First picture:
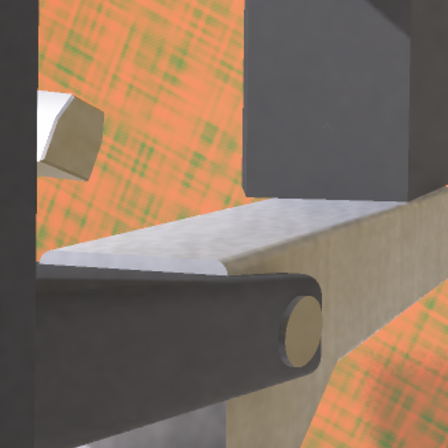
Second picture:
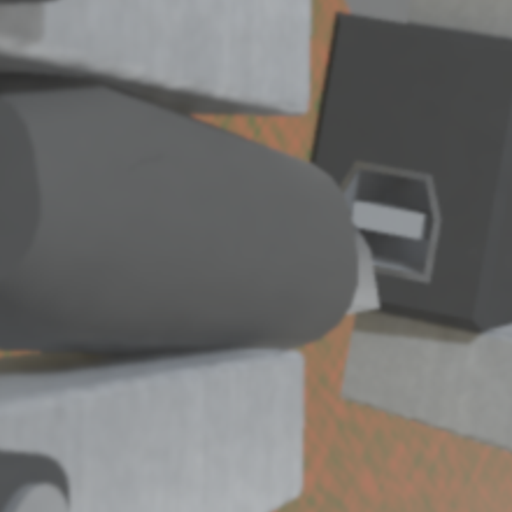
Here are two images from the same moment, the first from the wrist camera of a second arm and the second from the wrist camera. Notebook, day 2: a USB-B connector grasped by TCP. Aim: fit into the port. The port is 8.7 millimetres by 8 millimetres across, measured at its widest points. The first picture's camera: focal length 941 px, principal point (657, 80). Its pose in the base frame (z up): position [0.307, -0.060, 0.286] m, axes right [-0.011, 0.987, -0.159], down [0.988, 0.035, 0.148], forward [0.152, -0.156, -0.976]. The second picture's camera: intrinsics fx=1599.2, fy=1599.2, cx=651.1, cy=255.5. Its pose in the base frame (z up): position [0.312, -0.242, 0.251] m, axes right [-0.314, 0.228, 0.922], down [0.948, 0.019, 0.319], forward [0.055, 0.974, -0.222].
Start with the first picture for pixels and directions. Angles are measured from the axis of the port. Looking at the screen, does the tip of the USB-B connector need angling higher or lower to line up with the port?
Higher
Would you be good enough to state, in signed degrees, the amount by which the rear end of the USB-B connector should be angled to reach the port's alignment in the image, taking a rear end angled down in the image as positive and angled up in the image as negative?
+5.0°
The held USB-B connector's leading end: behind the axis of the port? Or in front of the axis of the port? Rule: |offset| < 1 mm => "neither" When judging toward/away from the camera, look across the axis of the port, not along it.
In front
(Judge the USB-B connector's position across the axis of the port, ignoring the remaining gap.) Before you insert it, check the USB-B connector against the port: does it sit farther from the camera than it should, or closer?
Closer
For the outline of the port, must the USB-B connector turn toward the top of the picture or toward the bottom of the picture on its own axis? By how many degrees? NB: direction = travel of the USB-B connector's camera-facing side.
Down, 21.3°
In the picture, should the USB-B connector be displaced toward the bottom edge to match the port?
No
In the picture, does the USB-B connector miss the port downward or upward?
It misses downward in the picture.
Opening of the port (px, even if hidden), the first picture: (288, 106)
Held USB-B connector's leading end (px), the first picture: (78, 137)
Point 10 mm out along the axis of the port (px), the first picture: (193, 104)
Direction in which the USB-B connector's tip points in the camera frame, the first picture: [0.99, 0.11, -0.06]
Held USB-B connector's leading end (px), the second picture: (320, 269)
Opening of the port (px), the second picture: (384, 220)
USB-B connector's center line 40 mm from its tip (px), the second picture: (57, 216)
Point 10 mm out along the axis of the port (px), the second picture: (346, 218)
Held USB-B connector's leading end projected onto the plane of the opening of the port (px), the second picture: (402, 264)
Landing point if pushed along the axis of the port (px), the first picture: (277, 142)
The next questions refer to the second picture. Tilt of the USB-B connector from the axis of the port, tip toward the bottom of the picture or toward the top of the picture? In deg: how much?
Down, 4.9°
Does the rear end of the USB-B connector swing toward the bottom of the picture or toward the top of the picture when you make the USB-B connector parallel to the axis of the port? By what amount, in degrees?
Down, 4.9°
